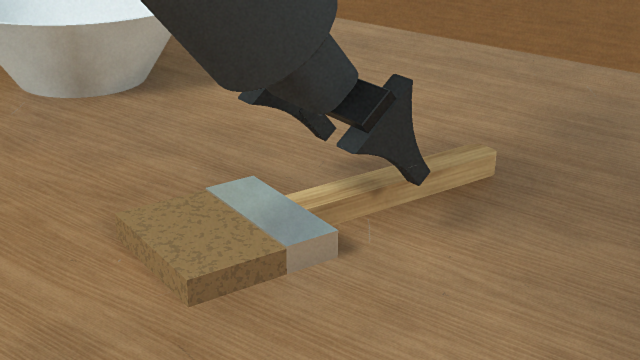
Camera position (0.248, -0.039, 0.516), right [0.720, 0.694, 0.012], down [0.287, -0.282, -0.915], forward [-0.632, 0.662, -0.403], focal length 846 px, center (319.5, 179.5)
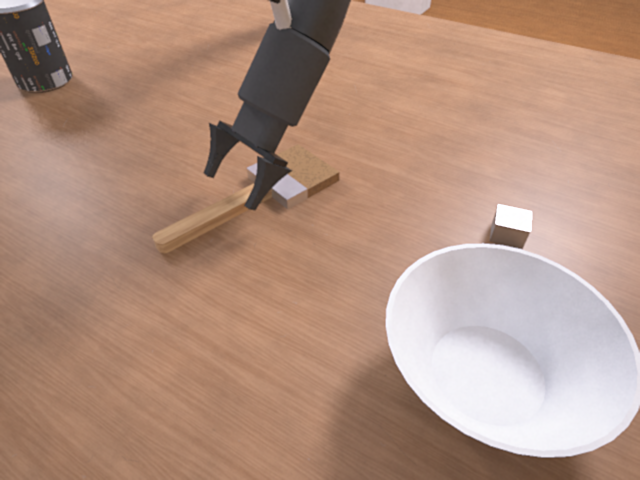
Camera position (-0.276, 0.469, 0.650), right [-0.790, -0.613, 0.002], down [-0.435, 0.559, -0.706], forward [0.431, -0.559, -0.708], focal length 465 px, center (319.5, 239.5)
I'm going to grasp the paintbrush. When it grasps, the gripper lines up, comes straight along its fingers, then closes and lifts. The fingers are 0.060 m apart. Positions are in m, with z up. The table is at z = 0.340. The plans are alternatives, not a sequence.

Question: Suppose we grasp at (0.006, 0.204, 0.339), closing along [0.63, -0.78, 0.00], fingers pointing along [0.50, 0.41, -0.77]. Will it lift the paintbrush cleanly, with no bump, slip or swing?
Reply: No

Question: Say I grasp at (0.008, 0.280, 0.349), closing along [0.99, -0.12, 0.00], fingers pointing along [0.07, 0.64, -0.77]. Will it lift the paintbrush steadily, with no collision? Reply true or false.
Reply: true

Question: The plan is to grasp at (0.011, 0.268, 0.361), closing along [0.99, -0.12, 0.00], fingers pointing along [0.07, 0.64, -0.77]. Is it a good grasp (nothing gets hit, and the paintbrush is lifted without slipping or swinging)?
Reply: No

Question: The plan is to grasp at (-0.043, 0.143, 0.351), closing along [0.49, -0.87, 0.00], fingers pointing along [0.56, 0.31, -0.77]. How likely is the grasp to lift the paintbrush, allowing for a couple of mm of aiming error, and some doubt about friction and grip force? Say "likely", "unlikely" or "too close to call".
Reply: unlikely

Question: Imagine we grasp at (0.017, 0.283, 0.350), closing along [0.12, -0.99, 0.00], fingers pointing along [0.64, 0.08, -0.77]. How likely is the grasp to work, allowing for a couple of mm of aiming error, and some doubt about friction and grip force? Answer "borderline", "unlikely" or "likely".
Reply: unlikely

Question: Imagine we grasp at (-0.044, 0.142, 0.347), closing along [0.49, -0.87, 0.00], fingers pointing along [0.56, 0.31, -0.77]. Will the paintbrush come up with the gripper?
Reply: No.

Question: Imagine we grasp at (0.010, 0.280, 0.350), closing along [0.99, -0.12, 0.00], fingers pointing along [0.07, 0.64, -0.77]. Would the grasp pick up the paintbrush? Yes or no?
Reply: Yes

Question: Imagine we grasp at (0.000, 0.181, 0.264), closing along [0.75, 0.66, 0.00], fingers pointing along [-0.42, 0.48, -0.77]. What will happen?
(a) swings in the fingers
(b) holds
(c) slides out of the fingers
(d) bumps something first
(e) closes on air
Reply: d

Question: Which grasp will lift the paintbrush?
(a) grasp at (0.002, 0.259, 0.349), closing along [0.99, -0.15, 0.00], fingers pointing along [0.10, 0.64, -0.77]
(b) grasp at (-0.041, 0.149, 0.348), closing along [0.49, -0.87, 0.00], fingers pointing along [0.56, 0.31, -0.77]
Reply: (a)

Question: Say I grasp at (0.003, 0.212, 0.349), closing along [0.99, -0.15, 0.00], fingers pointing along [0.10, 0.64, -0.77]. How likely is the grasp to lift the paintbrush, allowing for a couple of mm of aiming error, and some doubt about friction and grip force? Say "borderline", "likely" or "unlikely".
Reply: borderline

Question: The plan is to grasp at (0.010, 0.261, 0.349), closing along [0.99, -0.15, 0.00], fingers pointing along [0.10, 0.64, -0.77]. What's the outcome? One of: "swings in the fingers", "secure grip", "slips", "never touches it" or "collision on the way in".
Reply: secure grip
